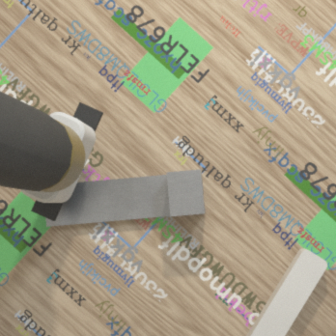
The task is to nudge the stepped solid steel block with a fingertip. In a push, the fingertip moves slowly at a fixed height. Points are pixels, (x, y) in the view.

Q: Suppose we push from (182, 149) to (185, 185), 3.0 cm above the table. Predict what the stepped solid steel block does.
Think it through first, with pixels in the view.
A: In the view, it goes mostly down.
The center of mass is at (150, 196).
The push's line passes right of the center of mass.
Pushing down, right of the center of mass, turns it clockwise.
Answer: It slides, and turns clockwise by about 15° (seen from above).
